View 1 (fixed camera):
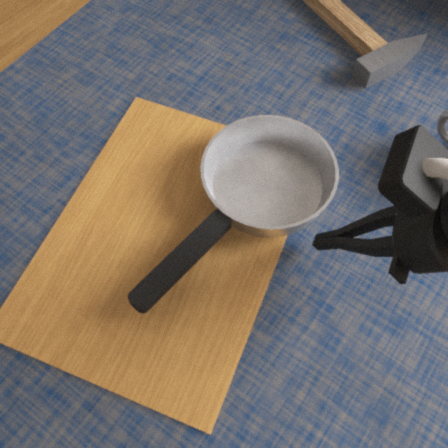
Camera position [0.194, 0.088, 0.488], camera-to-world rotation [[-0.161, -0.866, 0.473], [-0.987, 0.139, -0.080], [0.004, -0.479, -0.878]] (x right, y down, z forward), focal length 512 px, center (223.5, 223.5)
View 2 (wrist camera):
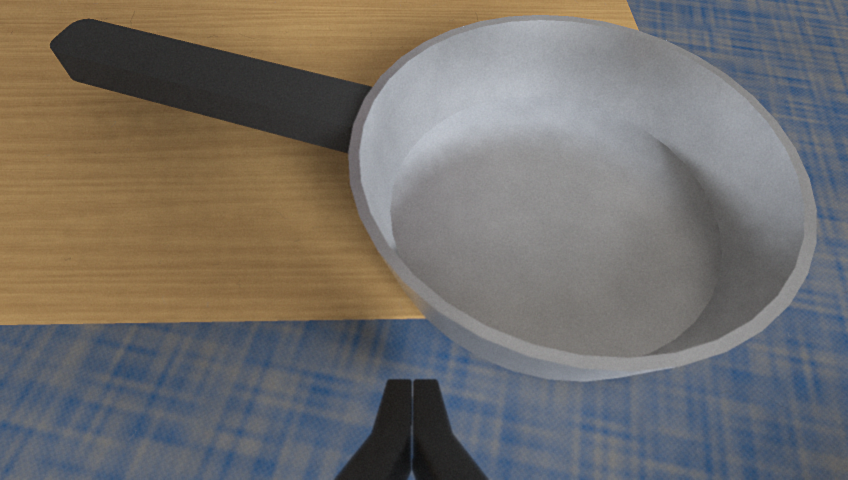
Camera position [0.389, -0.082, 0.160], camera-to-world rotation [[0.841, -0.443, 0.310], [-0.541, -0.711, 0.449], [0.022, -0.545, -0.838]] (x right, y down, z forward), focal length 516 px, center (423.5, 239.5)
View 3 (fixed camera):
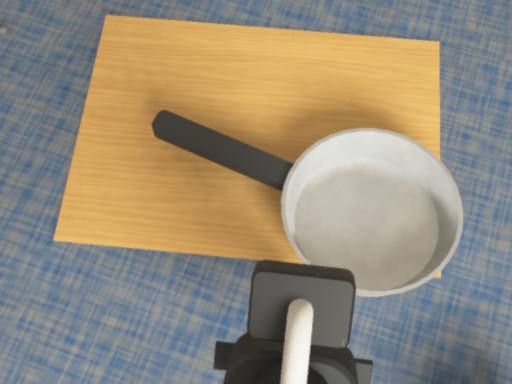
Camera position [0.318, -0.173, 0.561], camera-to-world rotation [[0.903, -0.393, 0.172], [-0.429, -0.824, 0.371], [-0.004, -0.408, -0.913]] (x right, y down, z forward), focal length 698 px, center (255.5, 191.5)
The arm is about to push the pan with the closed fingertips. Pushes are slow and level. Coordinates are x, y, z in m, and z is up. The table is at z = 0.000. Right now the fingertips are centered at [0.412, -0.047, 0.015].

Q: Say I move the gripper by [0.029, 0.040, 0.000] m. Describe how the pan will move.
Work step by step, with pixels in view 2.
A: The push goes from [412, 397] to [424, 248].
In view 2, it goes mostly up.
The center of mass is at [529, 188]. Projected to the push's height, it's at [531, 182].
The push's line passes left of the center of mass.
Pushing up, left of the center of mass, turns it clockwise.
Answer: It slides, and turns clockwise by about 10° (seen from above).
